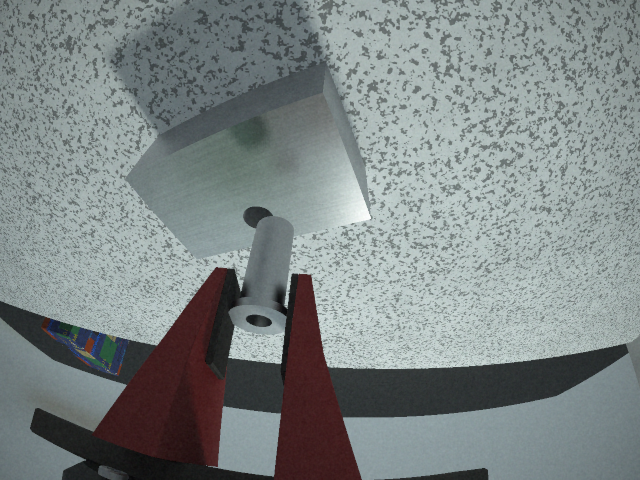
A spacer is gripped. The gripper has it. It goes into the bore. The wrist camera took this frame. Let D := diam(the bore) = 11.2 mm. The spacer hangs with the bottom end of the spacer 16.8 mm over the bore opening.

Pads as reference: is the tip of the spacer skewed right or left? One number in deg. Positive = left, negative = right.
0

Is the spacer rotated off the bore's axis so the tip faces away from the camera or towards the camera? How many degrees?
0 degrees

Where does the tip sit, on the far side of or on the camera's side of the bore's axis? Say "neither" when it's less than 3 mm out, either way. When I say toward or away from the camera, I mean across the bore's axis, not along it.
camera's side

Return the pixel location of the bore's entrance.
[258, 218]

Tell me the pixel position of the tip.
[275, 229]

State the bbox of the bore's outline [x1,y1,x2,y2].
[243, 206, 274, 229]

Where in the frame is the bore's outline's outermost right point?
[273, 221]

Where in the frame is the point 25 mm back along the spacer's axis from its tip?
[261, 306]

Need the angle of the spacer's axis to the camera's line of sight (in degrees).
47 degrees

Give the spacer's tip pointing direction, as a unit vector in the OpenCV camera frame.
[0.04, -0.74, 0.67]

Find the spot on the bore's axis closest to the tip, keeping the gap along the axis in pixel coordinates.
[249, 255]
